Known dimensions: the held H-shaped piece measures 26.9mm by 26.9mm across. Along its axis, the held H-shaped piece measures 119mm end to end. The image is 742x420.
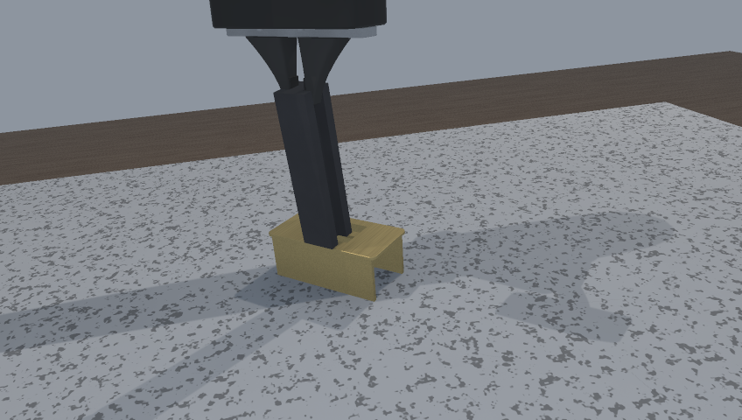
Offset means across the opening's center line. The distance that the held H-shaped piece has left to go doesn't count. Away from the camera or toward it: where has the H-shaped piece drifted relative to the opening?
Toward it
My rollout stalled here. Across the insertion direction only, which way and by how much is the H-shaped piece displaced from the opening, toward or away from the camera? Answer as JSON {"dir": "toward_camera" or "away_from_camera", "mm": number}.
{"dir": "toward_camera", "mm": 13.6}
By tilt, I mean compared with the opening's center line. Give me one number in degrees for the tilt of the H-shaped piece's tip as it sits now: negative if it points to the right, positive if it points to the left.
-4°
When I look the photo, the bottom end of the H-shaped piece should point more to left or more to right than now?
left
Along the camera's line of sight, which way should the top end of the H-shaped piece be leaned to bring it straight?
Away from the camera
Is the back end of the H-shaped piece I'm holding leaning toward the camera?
Yes.
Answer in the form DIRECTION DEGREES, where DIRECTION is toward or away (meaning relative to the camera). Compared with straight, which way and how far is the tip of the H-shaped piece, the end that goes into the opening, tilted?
away 3
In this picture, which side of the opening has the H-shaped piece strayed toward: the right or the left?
It has strayed toward the left.
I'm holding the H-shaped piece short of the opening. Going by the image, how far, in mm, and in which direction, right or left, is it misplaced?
10.6 mm, left
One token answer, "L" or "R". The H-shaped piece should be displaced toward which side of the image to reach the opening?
R
